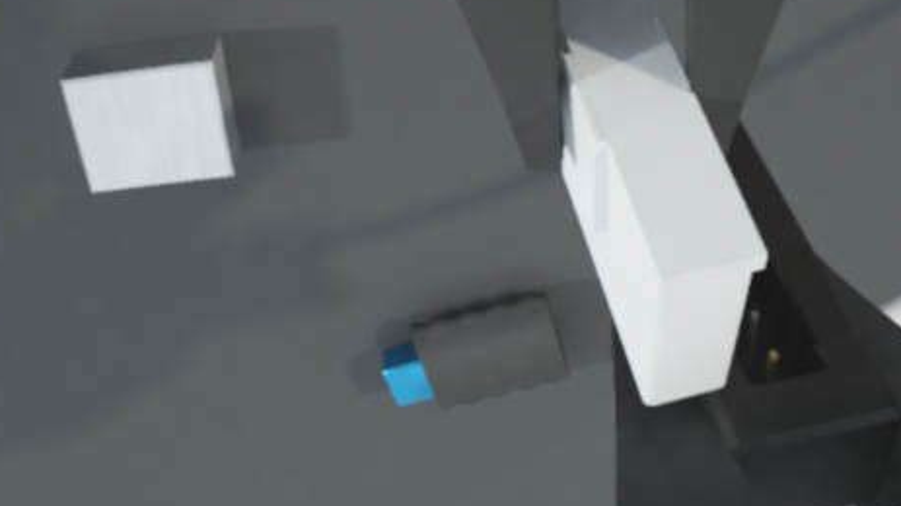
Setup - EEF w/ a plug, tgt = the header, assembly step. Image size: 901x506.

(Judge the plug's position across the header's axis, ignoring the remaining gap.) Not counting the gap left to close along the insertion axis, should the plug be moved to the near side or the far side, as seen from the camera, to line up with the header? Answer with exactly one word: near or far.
far
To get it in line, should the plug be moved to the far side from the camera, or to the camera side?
To the far side from the camera, 5 mm.
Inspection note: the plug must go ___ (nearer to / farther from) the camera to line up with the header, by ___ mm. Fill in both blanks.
Farther from, 5 mm
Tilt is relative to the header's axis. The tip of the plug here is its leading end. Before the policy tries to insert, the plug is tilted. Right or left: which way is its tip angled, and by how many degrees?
Left, 2 degrees
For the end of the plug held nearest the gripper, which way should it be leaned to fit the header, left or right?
left
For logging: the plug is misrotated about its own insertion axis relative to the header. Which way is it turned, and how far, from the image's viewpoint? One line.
counterclockwise 2 degrees
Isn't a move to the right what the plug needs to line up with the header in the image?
Yes
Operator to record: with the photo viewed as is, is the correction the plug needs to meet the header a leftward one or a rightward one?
Rightward
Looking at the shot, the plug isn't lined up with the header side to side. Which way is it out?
Left
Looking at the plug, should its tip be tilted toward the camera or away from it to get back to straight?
toward
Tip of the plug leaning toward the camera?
No
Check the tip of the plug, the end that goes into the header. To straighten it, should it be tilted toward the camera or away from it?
Toward the camera
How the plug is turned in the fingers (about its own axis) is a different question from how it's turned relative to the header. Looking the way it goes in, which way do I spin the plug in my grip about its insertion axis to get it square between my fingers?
Clockwise
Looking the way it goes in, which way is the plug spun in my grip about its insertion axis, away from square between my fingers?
Counterclockwise
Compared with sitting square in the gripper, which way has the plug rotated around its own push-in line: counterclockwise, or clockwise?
It has rotated counterclockwise, by 16 degrees.
